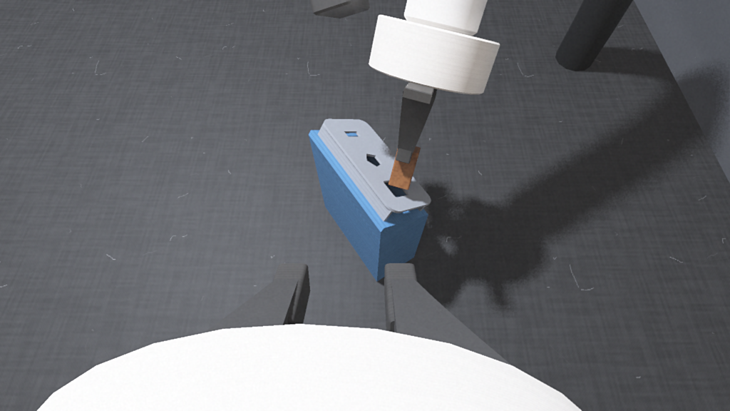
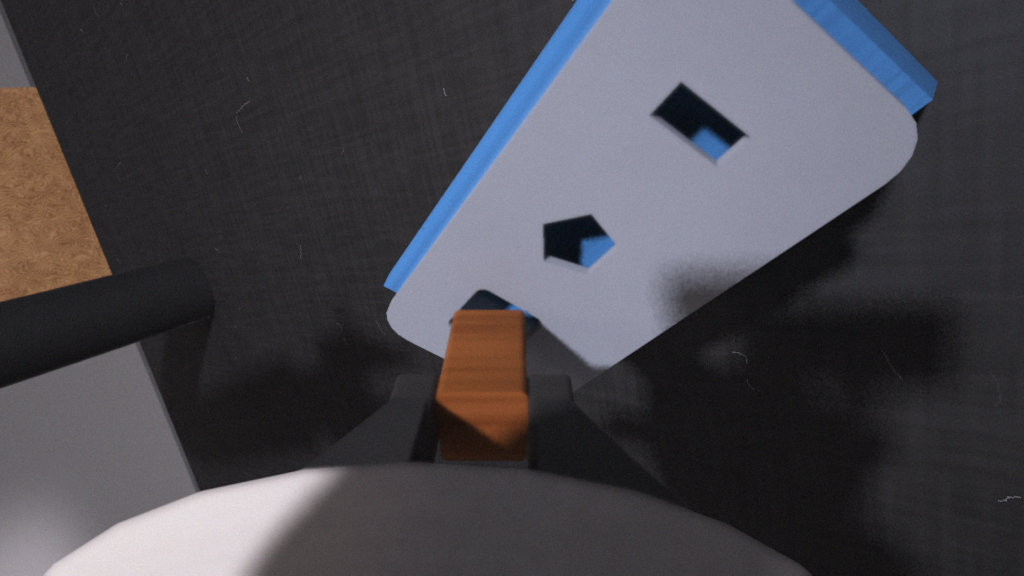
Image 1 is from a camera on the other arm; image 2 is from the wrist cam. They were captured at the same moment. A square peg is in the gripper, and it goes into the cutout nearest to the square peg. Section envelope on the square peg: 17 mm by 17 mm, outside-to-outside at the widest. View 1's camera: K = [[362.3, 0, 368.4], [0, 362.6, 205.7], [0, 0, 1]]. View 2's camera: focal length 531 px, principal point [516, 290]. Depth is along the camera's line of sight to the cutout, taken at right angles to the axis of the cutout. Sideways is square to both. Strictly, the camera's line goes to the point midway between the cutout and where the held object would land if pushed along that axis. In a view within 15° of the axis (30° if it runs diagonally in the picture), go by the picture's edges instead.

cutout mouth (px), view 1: [396, 188]
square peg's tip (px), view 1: [399, 183]
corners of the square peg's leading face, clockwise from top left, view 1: [391, 177], [410, 182], [408, 190], [388, 184]
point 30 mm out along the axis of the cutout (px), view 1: [415, 161]
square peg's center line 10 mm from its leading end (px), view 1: [402, 172]
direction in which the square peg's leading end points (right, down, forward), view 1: [-0.21, 0.86, 0.46]
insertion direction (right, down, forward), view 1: [-0.46, 0.65, 0.60]
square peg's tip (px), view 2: [490, 340]
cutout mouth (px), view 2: [494, 324]
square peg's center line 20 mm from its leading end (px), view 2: [485, 391]
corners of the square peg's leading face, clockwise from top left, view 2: [453, 310], [525, 310], [524, 369], [457, 369]
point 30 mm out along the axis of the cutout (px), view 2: [467, 429]
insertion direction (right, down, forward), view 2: [0.16, -0.70, 0.69]
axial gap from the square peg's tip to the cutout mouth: 5.4 mm
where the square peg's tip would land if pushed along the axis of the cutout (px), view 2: [494, 324]
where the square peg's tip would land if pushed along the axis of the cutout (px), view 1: [396, 187]
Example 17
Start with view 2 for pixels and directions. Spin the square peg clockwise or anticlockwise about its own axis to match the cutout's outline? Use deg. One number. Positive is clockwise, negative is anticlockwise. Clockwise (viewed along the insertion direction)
34.4
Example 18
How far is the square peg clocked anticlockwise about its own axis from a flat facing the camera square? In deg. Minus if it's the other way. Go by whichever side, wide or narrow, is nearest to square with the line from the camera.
5.4
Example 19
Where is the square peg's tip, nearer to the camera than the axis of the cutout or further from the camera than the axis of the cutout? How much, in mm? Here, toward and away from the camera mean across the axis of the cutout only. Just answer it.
0.1 mm nearer
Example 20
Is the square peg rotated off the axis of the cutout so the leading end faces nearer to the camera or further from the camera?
further
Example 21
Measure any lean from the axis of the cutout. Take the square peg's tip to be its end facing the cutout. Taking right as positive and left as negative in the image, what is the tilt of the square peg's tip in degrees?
-5.1°
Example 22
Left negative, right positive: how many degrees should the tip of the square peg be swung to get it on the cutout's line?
5.1°
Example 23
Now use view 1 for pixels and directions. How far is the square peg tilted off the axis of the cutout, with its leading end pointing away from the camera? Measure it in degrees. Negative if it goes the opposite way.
-7.0
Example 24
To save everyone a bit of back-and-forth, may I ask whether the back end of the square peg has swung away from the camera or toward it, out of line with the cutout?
Away
